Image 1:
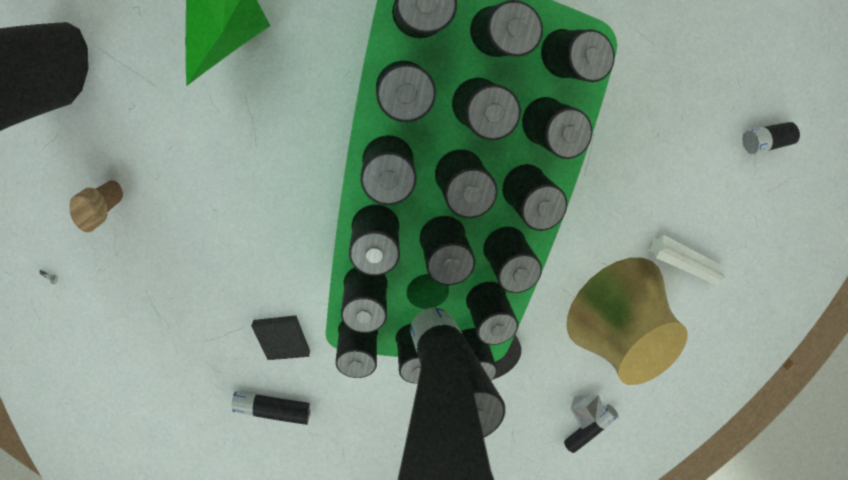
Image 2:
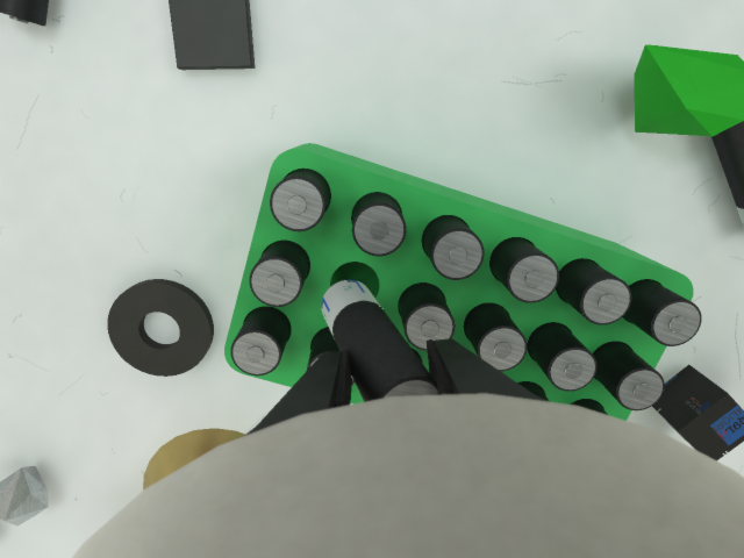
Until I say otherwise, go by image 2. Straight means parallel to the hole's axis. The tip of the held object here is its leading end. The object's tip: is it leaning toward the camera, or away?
toward
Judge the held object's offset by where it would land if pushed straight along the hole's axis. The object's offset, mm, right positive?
-3.0 mm
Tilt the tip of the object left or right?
Right
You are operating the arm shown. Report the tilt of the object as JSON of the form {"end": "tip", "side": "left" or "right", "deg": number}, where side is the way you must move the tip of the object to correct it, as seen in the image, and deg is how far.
{"end": "tip", "side": "right", "deg": 16}
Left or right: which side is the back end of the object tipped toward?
Right
